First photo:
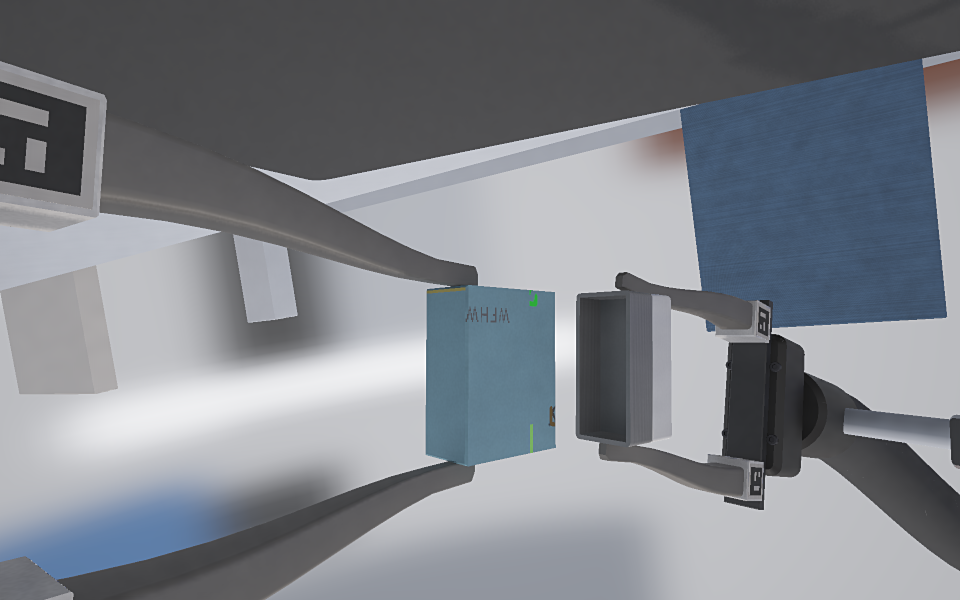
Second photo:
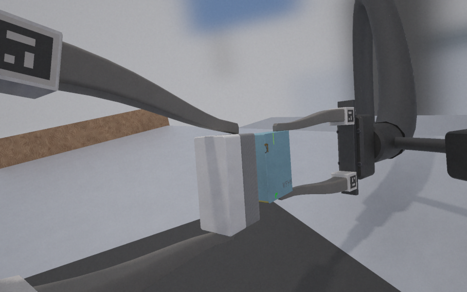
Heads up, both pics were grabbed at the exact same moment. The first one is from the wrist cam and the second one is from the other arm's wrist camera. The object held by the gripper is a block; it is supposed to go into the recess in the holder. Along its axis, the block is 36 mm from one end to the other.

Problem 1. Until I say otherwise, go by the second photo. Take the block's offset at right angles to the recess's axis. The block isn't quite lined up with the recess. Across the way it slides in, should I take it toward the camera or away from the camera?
toward
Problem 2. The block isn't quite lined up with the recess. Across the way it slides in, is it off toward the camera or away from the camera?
away
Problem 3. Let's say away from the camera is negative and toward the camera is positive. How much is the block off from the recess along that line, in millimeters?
-6.7 mm
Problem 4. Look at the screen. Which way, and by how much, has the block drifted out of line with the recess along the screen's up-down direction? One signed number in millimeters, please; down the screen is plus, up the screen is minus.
-2.2 mm
